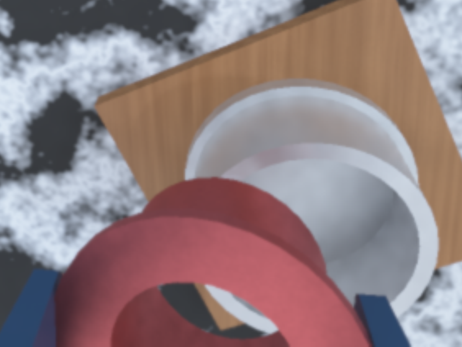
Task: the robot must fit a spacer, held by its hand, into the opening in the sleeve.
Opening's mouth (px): x=311, y=247
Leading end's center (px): x=224, y=269
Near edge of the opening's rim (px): x=302, y=159
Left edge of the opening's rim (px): x=209, y=252
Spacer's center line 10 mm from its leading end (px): x=214, y=312
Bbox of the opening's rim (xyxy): [208, 158, 419, 328]
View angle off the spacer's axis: 39°
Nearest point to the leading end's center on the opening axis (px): x=319, y=284
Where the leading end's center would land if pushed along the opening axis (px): x=223, y=234

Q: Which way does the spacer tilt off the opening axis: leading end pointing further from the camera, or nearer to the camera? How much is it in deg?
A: 8° further

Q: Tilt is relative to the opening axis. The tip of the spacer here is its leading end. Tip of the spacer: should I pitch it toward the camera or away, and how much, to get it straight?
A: Toward, 8°

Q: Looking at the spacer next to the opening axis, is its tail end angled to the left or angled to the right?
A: Left

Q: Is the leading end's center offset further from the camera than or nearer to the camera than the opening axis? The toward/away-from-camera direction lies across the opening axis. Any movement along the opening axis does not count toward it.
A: Nearer

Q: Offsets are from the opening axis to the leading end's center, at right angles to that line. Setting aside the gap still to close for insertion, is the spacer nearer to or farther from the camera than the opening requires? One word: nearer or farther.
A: nearer
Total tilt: 12°
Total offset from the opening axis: 16 mm
